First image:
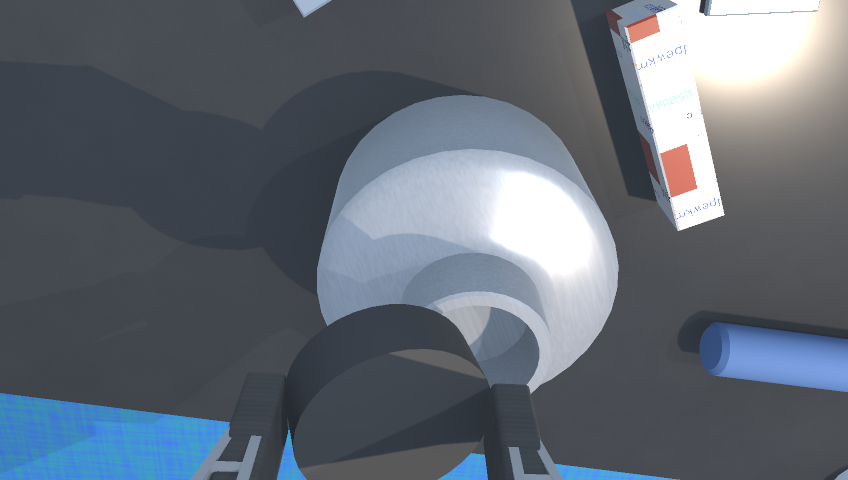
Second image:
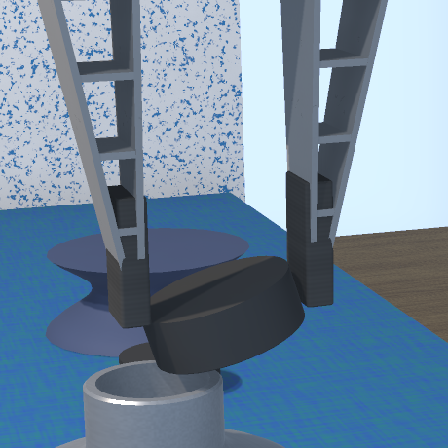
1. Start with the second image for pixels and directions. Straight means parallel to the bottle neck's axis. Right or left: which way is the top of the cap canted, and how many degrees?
Left, 16 degrees
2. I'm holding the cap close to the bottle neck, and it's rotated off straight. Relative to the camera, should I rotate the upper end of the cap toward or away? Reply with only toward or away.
away
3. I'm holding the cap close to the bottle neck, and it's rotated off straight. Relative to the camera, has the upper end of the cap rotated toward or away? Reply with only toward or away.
toward
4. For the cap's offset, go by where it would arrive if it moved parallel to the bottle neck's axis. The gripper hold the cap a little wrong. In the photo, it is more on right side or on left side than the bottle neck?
Right side
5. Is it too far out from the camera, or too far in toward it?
Too far out from the camera, 6.2 mm.
